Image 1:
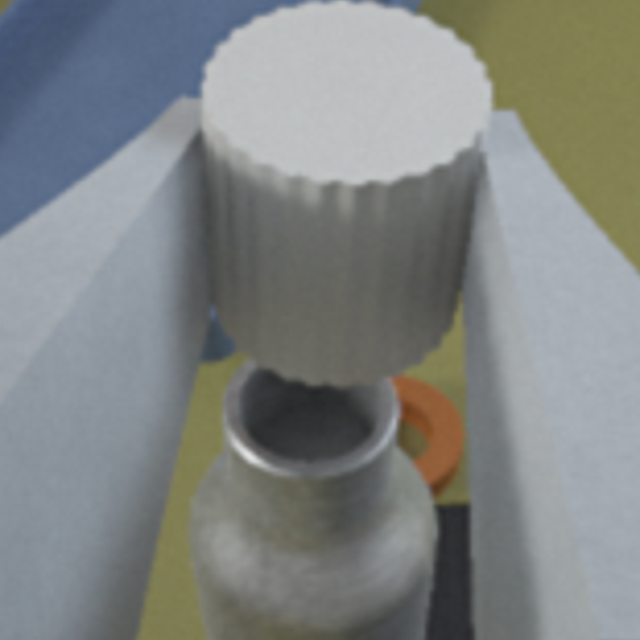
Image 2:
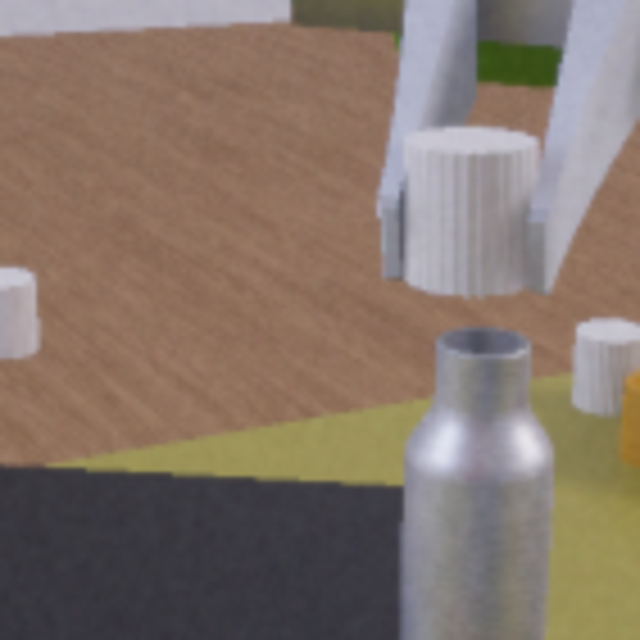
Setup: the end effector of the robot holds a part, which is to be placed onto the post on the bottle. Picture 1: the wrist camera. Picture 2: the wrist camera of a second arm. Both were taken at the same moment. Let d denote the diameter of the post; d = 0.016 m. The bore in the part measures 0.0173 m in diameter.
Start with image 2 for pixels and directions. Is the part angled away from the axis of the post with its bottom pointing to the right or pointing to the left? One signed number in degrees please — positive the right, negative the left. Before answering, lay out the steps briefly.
Bottom at (470, 279)
20 mm back along its center line: (471, 156)
If it were straight, that would be at (474, 157)
The difference has a component of 3.2 px to the left
At about 6.29 px/mm, that's 3.2 / 6.29 = 0.5 mm
Its upper end leans asin(0.5 / 20) = 1° that way, so its bottom points to the right
Final answer: 1

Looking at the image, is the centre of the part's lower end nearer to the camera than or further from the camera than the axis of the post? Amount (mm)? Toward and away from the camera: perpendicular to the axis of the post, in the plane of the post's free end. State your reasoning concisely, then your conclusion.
Image 2: bottom at (470, 279), post at (483, 341)
Image 1: bottom at (335, 289), post at (310, 403)
Let g be the gap along the axis, d the offset away from image 2's camera, and s the offset to the right in image 2
s ≈ -2.6 mm
In image 2 it looks 10.0 mm out along the axis: 0.95 g + 0.32 d = 10.0
In image 1 it looks 9.8 mm out along the axis: 0.61 g - 0.79 d - 0.05 s = 9.8
Solving: g = 11.6 mm, d = -3.3 mm
Final answer: nearer, 3.3 mm

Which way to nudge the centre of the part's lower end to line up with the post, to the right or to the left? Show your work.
Bottom at (470, 279), post at (483, 341)
Gap along the axis ≈ 11.6 mm
Pushed straight on, it lands at (468, 346)
Its miss has a component of 15.4 px to the left
Scale that way ≈ 6.01 px/mm
Offset = 15.4 / 6.01 = 2.6 mm
Final answer: right

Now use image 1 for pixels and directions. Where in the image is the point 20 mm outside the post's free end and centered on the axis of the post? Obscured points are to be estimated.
(307, 249)

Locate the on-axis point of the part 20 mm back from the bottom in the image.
(346, 112)

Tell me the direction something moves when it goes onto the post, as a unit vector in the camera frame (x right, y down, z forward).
[-0.05, 0.64, 0.76]

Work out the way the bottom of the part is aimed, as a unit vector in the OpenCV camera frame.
[-0.08, 0.62, 0.78]

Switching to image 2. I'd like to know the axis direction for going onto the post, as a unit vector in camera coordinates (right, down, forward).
[-0.05, 0.91, 0.40]

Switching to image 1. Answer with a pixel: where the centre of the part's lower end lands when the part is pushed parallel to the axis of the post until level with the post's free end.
(335, 374)

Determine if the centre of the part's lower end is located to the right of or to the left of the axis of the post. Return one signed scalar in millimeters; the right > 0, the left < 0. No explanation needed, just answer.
2.3
